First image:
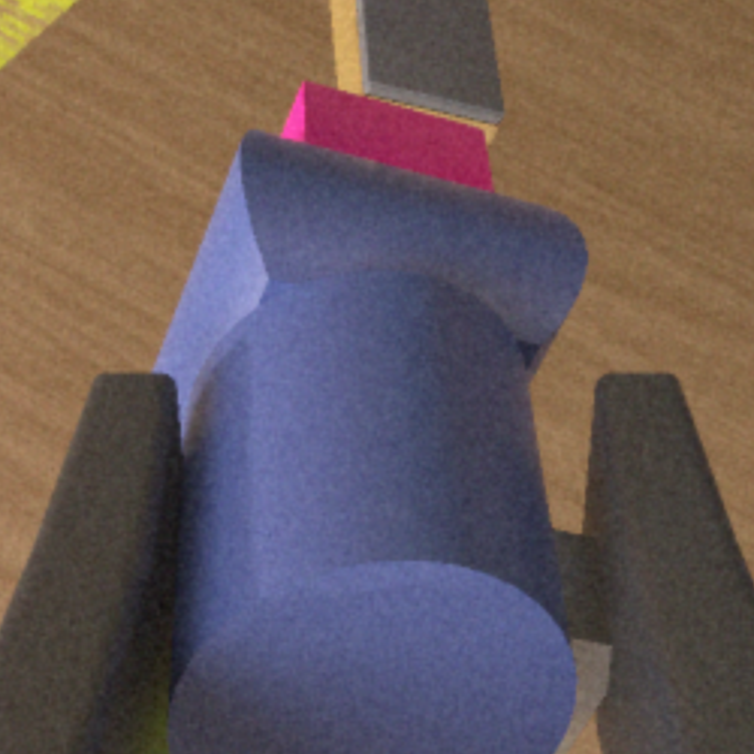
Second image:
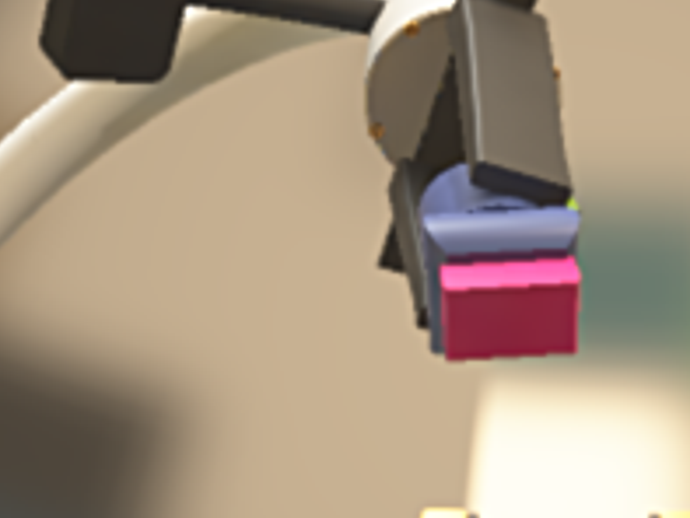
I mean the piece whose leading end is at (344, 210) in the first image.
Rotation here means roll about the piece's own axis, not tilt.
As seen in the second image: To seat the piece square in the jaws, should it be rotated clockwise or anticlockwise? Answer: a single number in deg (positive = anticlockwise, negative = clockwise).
-20.0
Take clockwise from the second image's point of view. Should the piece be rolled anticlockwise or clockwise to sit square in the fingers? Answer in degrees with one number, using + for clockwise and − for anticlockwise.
20.0
